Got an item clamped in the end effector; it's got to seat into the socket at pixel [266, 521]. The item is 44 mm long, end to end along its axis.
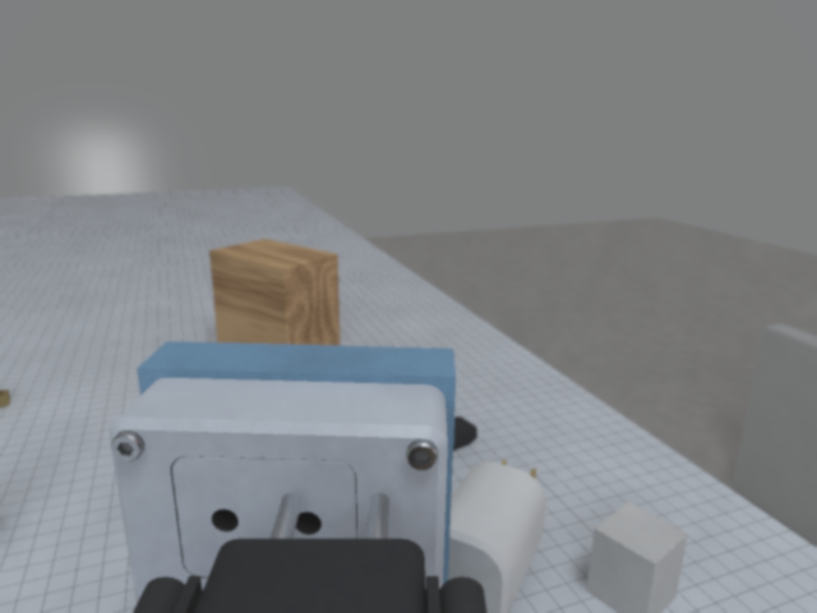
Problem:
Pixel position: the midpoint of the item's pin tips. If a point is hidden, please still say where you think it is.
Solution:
(335, 499)

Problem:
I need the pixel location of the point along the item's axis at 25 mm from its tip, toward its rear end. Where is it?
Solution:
(319, 594)

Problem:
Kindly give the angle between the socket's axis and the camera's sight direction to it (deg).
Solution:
41°

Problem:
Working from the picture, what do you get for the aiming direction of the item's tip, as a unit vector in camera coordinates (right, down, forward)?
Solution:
[0.00, -0.35, 0.94]

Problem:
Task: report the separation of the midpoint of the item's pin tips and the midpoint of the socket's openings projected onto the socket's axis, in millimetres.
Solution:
3.4 mm

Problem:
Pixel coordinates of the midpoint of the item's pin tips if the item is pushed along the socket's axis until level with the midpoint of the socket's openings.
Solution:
(338, 489)

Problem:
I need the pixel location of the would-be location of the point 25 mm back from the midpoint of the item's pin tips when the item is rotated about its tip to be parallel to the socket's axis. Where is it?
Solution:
(313, 588)

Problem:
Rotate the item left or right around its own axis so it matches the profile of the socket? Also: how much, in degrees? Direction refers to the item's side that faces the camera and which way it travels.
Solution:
Right, 1°

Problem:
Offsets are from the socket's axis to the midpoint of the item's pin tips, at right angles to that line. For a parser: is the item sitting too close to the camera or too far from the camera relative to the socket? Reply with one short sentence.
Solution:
It is too close to the camera.

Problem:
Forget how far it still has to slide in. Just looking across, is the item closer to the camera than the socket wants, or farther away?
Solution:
closer

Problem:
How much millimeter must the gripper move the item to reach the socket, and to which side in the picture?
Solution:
13.1 mm to the left

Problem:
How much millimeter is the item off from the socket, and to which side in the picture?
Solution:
13.1 mm to the right

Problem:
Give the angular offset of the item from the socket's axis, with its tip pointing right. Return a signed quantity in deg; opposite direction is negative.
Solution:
-3

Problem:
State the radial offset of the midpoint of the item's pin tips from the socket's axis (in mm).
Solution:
18.9 mm

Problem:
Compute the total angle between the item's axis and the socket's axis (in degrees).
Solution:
3°
